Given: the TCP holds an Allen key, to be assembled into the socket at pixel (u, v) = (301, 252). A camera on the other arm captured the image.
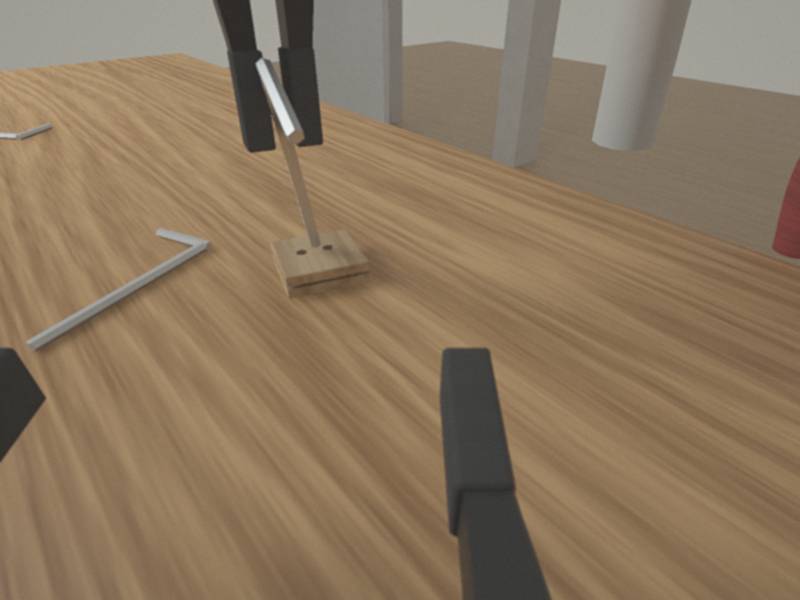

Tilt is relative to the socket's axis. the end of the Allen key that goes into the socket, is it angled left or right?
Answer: right
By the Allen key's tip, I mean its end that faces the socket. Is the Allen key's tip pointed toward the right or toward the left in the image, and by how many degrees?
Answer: Toward the right, 6°
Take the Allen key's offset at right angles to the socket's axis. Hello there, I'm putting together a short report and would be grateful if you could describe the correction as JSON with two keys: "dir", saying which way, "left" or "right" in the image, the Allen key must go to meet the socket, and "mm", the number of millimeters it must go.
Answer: {"dir": "left", "mm": 6.1}
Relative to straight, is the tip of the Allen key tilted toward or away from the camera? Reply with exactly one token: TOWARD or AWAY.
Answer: AWAY
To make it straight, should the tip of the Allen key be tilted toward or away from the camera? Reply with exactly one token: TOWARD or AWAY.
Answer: TOWARD
